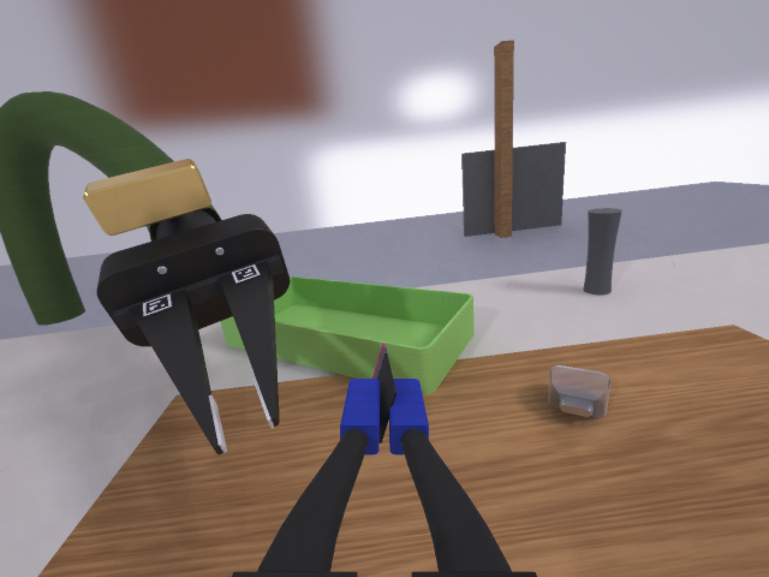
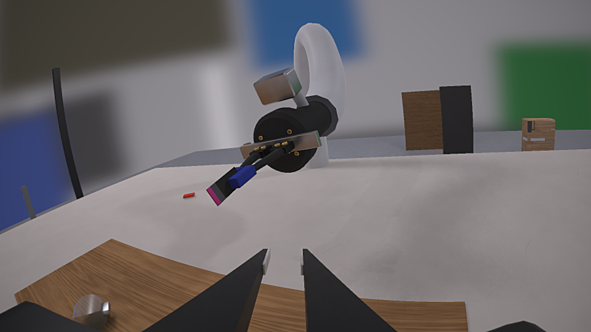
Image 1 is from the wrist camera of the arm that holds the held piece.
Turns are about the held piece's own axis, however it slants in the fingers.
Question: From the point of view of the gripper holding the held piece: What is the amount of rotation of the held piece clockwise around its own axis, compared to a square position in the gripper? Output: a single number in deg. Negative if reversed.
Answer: +16
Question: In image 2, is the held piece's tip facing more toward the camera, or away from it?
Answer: toward
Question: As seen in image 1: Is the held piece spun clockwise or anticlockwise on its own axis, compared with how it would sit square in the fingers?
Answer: clockwise
